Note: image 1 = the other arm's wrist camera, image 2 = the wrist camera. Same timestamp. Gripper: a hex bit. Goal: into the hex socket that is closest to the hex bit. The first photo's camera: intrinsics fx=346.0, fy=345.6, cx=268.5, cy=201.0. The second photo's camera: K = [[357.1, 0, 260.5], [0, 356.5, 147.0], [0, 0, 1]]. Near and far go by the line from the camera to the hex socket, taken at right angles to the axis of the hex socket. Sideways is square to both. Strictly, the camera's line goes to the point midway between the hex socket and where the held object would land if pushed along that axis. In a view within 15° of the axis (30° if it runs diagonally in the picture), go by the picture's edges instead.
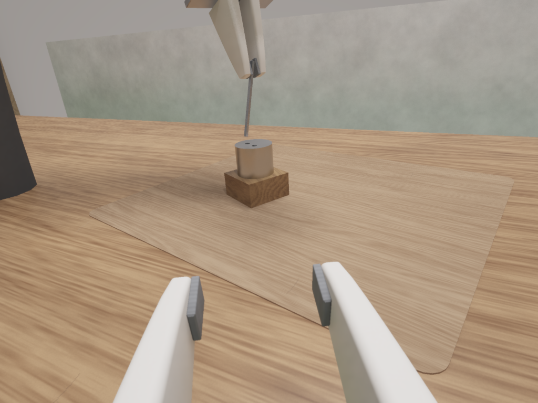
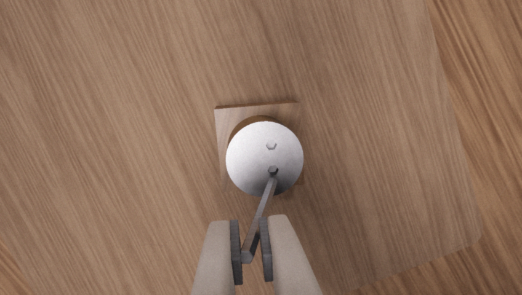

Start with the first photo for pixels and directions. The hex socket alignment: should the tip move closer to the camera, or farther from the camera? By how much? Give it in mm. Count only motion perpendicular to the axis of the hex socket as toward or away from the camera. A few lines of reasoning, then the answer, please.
The first photo: tip at (245, 136), hex socket at (247, 143)
The second photo: tip at (272, 181), hex socket at (273, 170)
Let g be the gap along the axis, d the offset away from the first photo's camera, and s the offset to the right in the first photo
s ≈ -0.9 mm
In the first photo it looks 6.9 mm out along the axis: 0.97 g + 0.25 d = 6.9
In the second photo it looks -2.2 mm across the axis (right is positive): -0.76 d - 0.66 s = -2.2
Solving: g = 6.2 mm, d = 3.7 mm
So: 3.7 mm closer

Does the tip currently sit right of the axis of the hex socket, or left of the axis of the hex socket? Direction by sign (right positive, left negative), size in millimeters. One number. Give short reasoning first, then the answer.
Tip at (245, 136), hex socket at (247, 143)
Gap along the axis ≈ 6.2 mm
Pushed straight in, it lands at (246, 142)
Its miss has a component of 0.9 px left
Scale that way ≈ 1.02 px/mm
Offset = 0.9 / 1.02 = 0.9 mm
So: -0.9

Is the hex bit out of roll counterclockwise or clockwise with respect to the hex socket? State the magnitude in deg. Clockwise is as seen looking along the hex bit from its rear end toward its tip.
0 degrees

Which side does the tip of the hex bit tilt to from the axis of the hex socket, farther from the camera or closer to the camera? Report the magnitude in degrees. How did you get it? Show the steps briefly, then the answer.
If it were straight, the hex bit would be seen about 77° from end-on
It's seen about 83° from end-on
Its rear end leans 83 - 77 = 6° farther from the camera, so its tip points closer to the camera
So: 6 degrees closer

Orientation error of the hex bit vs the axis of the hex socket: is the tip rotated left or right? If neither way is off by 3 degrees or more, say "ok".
Left

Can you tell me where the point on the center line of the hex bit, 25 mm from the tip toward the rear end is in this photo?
(248, 110)

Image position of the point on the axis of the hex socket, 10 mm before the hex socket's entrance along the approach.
(246, 133)

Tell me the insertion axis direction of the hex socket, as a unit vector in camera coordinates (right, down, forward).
[0.06, 0.91, 0.41]

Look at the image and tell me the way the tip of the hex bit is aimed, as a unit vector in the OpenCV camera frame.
[-0.11, 0.95, 0.29]

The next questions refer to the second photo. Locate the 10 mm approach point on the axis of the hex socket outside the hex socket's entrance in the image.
(275, 175)

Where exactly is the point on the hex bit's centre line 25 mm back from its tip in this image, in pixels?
(265, 200)

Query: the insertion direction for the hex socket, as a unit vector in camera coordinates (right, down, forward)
[-0.07, -0.19, 0.98]

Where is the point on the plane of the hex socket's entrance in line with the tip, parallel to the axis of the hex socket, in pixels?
(271, 177)

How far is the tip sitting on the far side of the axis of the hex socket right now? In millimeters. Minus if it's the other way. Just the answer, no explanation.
3.1

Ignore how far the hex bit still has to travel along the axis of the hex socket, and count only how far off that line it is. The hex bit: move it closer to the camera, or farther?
Closer
